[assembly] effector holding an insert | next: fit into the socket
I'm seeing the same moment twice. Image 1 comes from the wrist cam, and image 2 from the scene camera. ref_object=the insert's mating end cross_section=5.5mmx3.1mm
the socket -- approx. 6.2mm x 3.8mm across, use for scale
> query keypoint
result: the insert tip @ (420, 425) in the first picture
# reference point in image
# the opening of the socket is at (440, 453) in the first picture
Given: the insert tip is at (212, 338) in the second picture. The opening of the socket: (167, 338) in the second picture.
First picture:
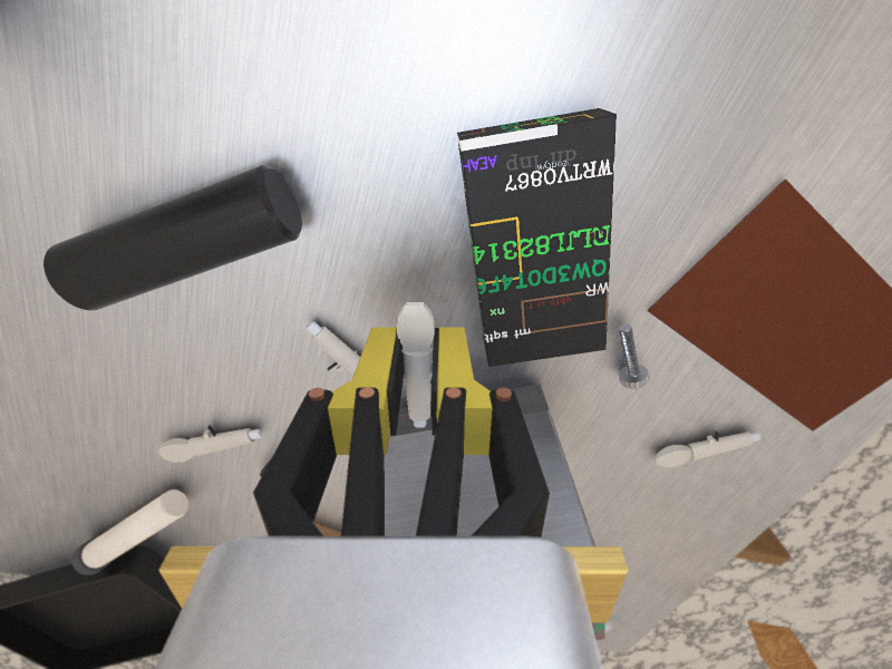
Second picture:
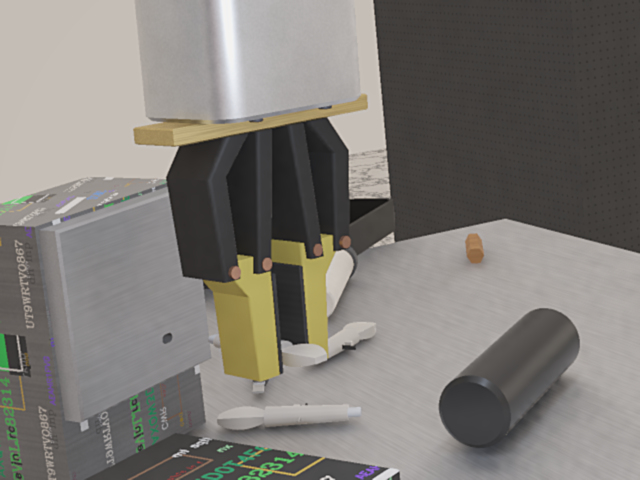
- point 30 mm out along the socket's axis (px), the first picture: (425, 403)
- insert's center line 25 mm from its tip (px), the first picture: (418, 378)
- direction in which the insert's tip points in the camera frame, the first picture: [0.00, 0.84, 0.54]
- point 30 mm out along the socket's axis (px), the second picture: (229, 344)
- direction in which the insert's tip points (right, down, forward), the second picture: [-0.71, -0.08, 0.70]
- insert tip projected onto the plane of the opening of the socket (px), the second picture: (175, 335)
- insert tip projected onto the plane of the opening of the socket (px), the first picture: (429, 455)
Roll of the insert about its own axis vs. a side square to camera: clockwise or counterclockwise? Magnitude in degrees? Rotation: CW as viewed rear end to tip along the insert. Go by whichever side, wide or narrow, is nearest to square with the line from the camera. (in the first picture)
Can't tell exactly from this view: probably between 10 degrees clockwise and 19 degrees counterclockwise. I'd look again from closer, or from another side.
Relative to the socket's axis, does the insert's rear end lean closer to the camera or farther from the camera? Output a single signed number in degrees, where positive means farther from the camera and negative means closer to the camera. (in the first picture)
-3
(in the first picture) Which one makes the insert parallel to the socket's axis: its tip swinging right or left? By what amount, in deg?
11 degrees right
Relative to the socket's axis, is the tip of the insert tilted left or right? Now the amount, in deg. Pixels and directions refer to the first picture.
11 degrees left
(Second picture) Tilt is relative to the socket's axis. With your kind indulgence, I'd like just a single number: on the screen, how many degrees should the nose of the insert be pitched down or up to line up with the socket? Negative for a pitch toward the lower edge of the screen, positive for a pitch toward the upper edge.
-3°
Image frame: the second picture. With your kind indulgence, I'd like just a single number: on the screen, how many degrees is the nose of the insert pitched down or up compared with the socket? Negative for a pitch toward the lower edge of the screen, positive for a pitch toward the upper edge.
+3°
